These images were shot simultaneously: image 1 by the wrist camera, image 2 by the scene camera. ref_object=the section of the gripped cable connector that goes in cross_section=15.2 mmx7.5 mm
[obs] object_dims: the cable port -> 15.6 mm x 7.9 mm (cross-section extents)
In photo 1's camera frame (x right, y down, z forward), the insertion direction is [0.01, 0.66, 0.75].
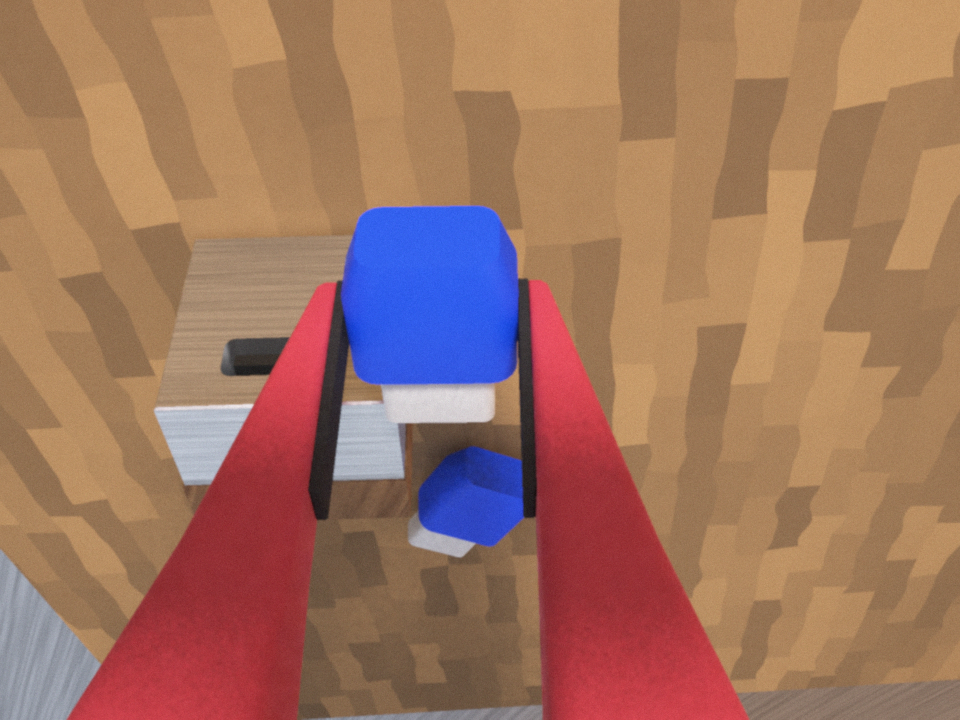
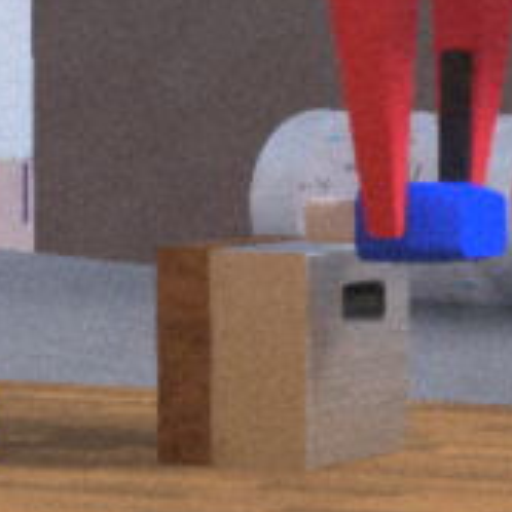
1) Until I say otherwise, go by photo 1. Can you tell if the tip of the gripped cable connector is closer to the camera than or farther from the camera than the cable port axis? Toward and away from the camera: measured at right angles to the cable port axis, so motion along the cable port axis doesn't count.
closer
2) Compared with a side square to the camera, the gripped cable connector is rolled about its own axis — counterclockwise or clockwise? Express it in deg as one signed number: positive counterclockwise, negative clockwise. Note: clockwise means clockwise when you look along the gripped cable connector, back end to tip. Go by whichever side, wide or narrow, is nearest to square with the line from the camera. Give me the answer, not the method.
-5
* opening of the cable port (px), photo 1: (272, 355)
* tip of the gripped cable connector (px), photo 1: (440, 402)
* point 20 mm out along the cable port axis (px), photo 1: (248, 262)
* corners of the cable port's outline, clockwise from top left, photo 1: (225, 338), (323, 336), (319, 373), (218, 376)
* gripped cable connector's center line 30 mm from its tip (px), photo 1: (427, 241)
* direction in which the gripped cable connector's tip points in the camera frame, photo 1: [0.02, 0.66, 0.75]
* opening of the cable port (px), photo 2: (363, 302)
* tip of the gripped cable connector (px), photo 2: (325, 219)
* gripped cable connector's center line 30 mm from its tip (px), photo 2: (480, 224)
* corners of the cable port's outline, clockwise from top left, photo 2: (341, 283), (385, 277), (385, 321), (341, 328)
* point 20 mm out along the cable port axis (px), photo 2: (461, 307)
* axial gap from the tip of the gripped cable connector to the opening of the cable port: 7.8 mm
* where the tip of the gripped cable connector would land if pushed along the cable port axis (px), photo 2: (286, 218)
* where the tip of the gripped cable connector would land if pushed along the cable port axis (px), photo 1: (442, 435)
